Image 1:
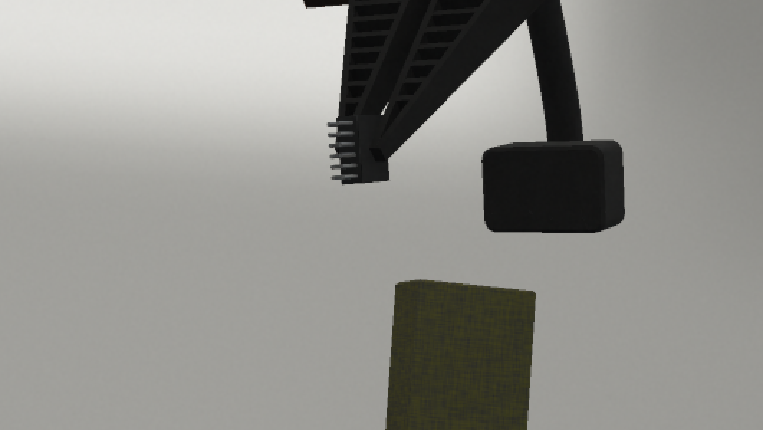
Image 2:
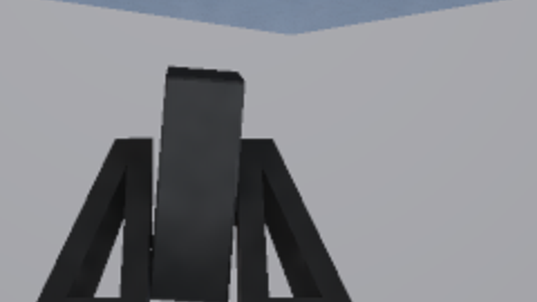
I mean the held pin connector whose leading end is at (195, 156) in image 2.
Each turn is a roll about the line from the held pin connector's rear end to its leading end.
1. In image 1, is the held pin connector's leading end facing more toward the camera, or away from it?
Toward
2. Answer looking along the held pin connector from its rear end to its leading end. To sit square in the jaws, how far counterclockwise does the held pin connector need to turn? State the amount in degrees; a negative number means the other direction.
+4
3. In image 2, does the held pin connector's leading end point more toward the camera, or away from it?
Away
